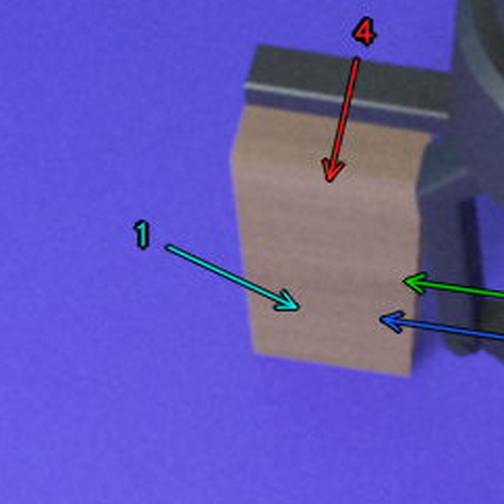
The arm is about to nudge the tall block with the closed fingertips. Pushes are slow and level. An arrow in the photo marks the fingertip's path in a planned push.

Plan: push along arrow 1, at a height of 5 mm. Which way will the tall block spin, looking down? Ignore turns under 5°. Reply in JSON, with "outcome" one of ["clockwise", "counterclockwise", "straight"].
{"outcome": "straight"}
